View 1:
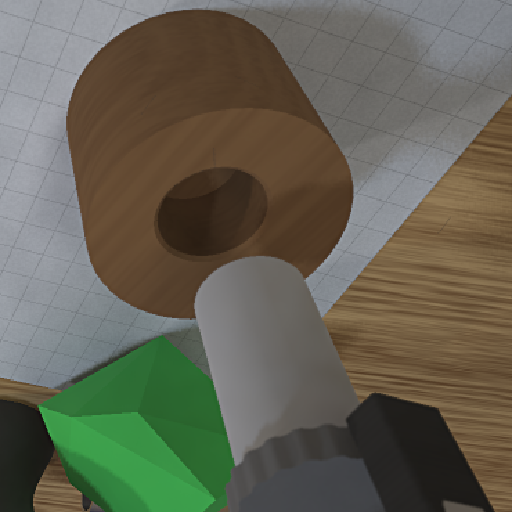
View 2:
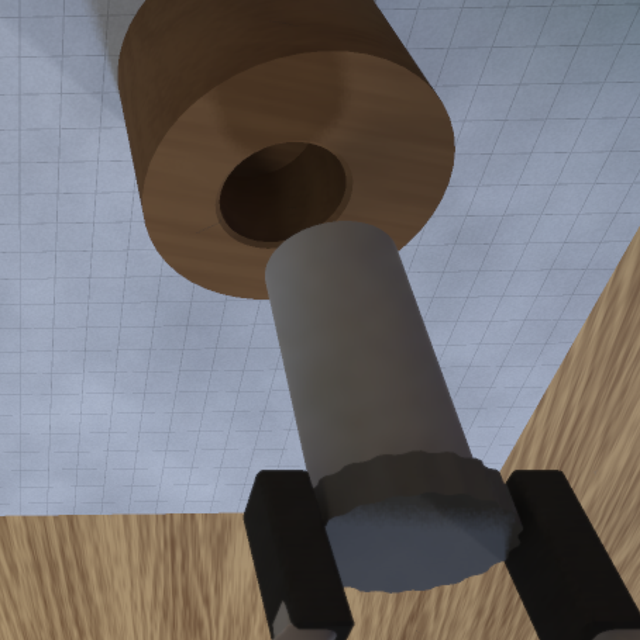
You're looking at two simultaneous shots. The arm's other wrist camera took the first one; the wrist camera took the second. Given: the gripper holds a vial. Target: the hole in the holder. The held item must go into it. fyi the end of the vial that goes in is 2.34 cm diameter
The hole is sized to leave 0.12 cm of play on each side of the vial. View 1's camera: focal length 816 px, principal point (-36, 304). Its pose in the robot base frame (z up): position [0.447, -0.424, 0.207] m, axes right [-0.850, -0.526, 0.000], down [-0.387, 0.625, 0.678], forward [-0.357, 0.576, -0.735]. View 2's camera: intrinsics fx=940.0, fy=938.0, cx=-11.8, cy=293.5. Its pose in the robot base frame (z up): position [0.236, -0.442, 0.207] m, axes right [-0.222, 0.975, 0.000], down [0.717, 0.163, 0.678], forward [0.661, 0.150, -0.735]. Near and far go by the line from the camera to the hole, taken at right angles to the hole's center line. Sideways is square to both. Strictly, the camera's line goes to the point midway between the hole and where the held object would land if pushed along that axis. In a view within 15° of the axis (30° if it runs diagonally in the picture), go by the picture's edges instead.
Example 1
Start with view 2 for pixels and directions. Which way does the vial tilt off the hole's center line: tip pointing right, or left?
right
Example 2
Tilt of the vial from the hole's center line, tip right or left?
right
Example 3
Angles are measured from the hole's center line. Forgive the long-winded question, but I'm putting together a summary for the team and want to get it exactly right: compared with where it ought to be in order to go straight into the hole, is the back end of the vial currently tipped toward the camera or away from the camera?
Away
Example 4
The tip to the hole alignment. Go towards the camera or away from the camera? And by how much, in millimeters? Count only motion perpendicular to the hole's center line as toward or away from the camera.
away, 2.2 mm
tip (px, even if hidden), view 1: (249, 297)
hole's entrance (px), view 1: (213, 216)
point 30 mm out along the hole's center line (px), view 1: (245, 302)
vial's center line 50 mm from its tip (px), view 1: (313, 481)
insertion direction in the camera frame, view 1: [0.00, -0.68, 0.74]
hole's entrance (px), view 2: (283, 197)
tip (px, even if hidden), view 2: (329, 264)
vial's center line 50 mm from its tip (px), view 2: (398, 503)
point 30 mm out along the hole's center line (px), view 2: (321, 295)
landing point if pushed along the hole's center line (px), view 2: (296, 183)
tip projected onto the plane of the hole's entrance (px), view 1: (222, 226)
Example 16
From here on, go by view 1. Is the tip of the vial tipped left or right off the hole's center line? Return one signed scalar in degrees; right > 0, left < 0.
1
